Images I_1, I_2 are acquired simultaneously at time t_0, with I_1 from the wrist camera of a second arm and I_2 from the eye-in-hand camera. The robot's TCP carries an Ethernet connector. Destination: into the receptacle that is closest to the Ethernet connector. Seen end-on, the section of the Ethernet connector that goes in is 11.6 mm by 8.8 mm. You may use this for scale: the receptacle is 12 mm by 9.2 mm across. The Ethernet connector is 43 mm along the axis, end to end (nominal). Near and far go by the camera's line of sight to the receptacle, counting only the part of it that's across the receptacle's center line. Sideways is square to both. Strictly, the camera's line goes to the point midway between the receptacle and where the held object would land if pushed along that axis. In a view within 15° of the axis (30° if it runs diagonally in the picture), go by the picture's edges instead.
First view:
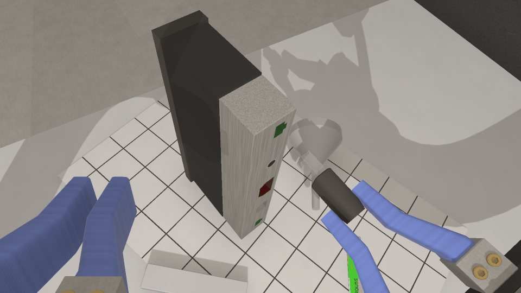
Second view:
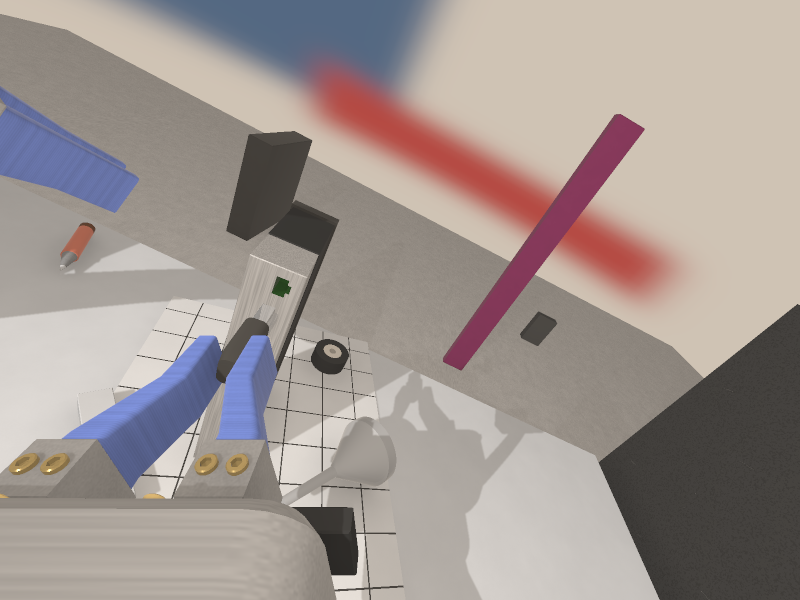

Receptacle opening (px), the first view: [279, 130]
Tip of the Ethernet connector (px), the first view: [302, 157]
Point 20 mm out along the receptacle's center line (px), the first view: [302, 153]
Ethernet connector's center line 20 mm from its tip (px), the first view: [326, 183]
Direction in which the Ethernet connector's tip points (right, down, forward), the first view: [-0.62, -0.71, 0.34]
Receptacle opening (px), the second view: [280, 287]
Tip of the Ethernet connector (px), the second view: [267, 314]
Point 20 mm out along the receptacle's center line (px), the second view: [268, 305]
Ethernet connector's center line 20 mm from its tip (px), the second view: [251, 338]
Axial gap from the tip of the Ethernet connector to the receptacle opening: 20 mm
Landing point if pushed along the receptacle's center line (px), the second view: [279, 294]
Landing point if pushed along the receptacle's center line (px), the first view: [279, 134]

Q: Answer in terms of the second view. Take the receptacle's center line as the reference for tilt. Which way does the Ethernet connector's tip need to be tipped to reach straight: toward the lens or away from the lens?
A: Away from the lens, by 3°.

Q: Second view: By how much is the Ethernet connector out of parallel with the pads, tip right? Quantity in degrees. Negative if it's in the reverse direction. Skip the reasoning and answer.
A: +3

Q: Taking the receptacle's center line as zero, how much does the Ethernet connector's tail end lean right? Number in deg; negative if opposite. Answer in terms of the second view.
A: -1

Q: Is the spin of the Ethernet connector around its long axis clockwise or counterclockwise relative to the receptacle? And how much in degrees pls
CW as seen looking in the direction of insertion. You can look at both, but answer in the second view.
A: 3 degrees counterclockwise

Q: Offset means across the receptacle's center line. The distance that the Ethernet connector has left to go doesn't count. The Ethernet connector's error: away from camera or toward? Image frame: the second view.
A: Away from the camera.
